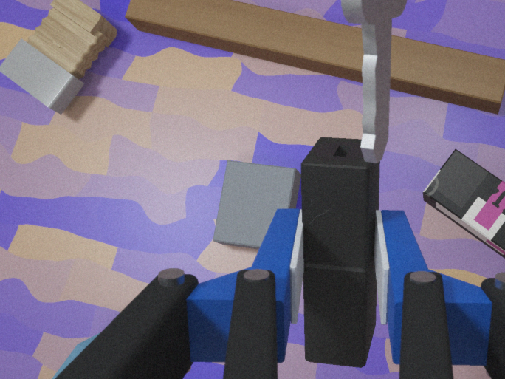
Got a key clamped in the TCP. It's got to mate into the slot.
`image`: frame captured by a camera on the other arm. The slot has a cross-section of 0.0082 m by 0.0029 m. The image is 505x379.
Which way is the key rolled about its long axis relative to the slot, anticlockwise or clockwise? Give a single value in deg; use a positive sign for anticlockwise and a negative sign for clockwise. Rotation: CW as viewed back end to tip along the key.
-15

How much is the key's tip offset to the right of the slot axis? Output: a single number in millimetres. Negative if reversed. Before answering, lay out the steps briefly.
Tip at [373, 160], slot at [342, 151]
Gap along the axis ≈ 10.9 mm
Pushed straight in, it lands at [372, 218]
Its miss has a component of 29.9 px to the right
Scale that way ≈ 4.95 px/mm
Offset = 29.9 / 4.95 = 6.0 mm
Answer: 6.0

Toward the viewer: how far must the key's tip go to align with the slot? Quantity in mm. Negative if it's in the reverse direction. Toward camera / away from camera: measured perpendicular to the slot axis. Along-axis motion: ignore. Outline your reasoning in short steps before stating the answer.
Tip at [373, 160], slot at [342, 151]
Gap along the axis ≈ 10.9 mm
Pushed straight in, it lands at [372, 218]
Its miss has a component of 66.5 px toward the viewer
Scale that way ≈ 1.73 px/mm
Offset = 66.5 / 1.73 = 38.4 mm
Answer: -38.4

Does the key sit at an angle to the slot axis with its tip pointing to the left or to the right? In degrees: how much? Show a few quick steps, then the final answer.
Tip at [373, 160]
20 mm back along its center line: [376, 40]
If it were straight, that would be at [376, 40]
The difference has a component of 0.0 px to the right
At about 6.31 px/mm, that's 0.0 / 6.31 = 0.0 mm
Its back end leans asin(0.0 / 20) = 0° that way
Answer: 0°

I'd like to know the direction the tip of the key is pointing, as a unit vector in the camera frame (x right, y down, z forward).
[0.00, 0.92, 0.38]
